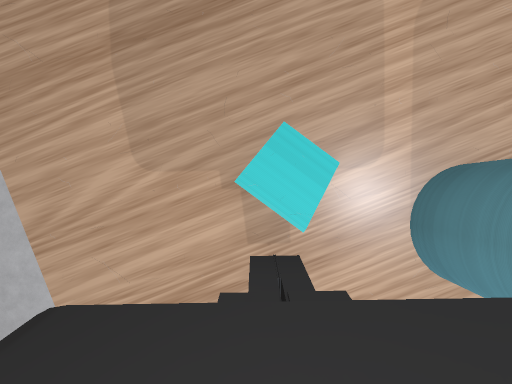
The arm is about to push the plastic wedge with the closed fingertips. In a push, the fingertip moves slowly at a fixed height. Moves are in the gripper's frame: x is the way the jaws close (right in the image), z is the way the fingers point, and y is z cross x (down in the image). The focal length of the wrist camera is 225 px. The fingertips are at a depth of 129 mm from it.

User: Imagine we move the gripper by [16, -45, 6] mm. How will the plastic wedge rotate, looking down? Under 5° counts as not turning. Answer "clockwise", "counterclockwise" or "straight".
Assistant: counterclockwise
